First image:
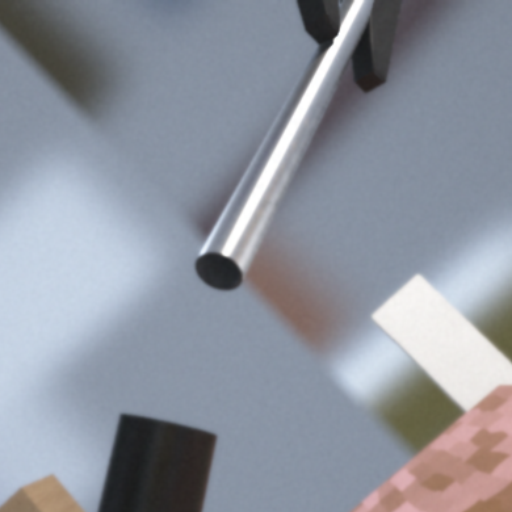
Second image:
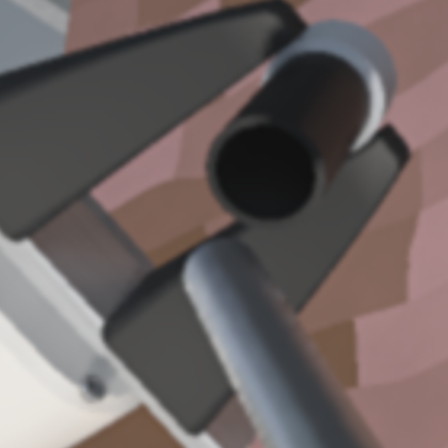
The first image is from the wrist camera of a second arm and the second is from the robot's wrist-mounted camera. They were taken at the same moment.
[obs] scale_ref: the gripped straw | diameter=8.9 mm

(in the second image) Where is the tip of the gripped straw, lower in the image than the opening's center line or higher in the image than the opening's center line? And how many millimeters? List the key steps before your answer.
Tip at [222, 274], opening at [265, 173]
Gap along the axis ≈ 28.2 mm
Pushed straight in, it lands at [284, 186]
Its miss has a component of 12.4 px toward the bottom of the picture
Scale that way ≈ 6.84 px/mm
Offset = 12.4 / 6.84 = 1.8 mm
Answer: 1.8 mm lower
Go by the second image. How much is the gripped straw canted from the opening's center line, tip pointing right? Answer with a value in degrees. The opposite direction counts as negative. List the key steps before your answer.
Tip at [222, 274]
30 mm back along its center line: [278, 371]
If it were straight, that would be at [132, 402]
The difference has a component of 136.7 px right
At about 9.82 px/mm, that's 136.7 / 9.82 = 13.9 mm
Its back end leans asin(13.9 / 30) = 28° that way, so its tip points left
Answer: -28
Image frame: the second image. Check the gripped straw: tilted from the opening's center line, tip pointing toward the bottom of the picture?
Yes
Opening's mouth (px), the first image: [168, 425]
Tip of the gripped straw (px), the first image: [218, 271]
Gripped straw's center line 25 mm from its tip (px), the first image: [262, 189]
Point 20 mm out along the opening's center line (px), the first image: [192, 311]
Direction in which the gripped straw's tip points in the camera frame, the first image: [-0.41, 0.73, -0.55]
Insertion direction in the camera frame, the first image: [-0.22, 0.96, -0.17]
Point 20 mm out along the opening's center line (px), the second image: [221, 231]
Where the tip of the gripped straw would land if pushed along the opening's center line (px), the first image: [185, 429]
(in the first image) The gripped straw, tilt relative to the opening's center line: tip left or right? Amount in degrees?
12 degrees left
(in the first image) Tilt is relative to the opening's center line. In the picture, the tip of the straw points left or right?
left
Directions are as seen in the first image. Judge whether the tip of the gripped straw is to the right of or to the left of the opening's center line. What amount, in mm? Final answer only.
2.9 mm right
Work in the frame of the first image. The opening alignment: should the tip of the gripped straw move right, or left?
Left
